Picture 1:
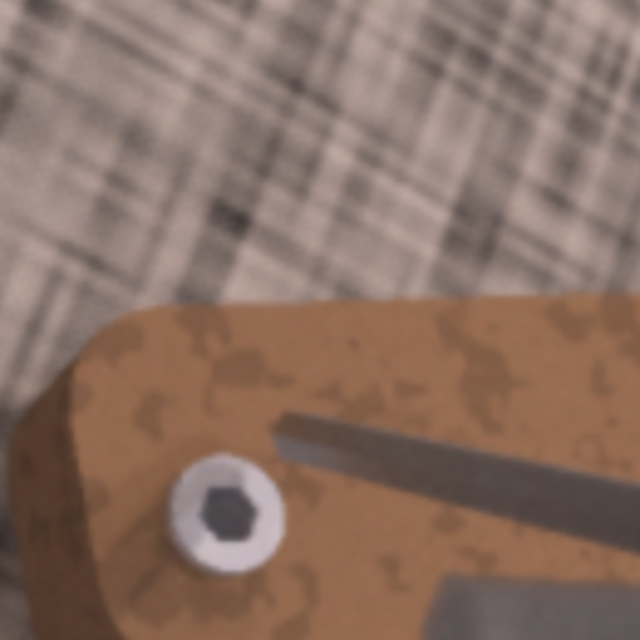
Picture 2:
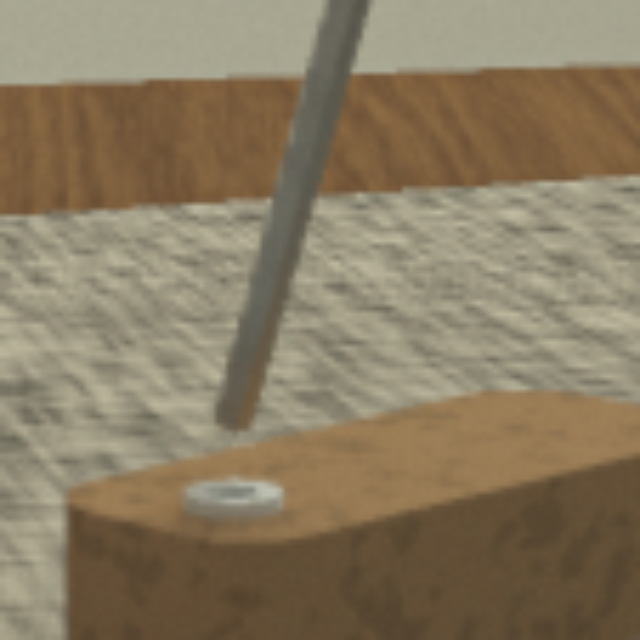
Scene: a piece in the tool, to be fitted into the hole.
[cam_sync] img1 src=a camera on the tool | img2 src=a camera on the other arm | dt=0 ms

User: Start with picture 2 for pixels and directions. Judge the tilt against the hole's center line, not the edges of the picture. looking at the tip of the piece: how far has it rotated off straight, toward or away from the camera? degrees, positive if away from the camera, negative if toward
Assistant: +16°
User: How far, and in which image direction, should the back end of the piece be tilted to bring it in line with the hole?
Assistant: 12° to the left
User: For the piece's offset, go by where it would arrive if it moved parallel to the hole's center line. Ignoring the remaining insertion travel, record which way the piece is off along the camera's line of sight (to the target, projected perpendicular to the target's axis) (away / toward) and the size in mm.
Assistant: Away, 5.0 mm
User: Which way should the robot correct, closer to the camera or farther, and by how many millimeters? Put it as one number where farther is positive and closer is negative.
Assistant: -5.0 mm
